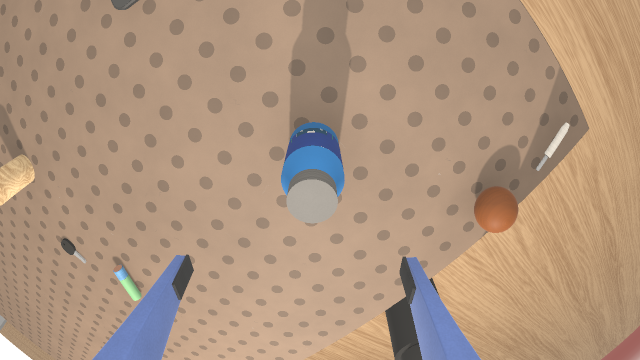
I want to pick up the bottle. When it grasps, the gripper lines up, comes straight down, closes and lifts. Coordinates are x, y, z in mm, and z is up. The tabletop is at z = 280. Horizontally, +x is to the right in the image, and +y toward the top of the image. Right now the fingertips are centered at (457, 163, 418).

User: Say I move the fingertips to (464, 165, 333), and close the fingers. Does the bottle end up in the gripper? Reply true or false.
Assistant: true

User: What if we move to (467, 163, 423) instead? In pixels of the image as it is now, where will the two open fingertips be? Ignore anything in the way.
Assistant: (211, 273) and (428, 272)

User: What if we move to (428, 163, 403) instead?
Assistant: (149, 238) and (330, 243)

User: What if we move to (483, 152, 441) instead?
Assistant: (245, 328) and (469, 318)

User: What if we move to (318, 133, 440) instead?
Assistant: (11, 294) and (104, 326)

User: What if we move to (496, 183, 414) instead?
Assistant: (280, 220) and (492, 215)

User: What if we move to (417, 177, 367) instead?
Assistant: (153, 179) and (305, 179)

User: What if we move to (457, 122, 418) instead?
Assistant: (213, 321) and (386, 324)
